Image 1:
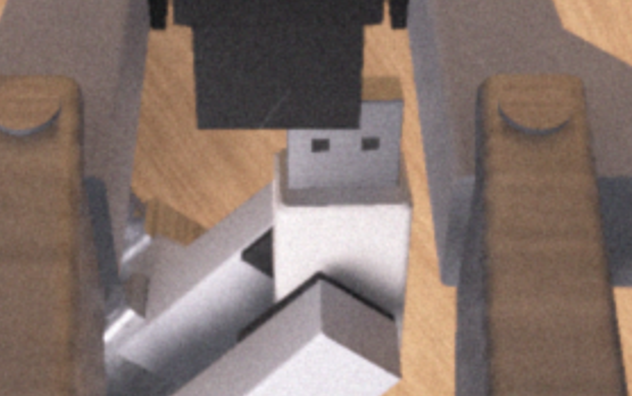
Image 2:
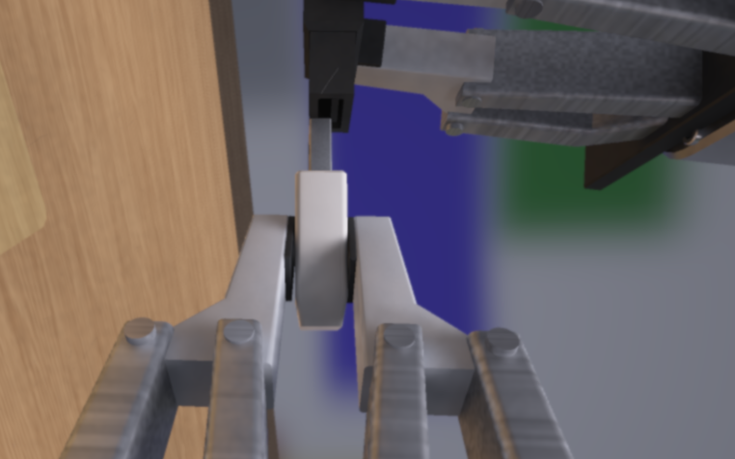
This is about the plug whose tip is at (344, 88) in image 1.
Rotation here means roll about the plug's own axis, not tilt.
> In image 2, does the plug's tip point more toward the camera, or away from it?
Away
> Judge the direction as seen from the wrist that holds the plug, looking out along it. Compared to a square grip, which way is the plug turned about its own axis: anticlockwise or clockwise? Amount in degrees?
Clockwise, 2.4°
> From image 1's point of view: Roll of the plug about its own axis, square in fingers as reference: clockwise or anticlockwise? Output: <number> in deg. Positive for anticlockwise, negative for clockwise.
2.4
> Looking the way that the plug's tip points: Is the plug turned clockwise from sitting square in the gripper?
Yes
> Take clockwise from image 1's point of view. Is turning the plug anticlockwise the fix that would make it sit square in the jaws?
No
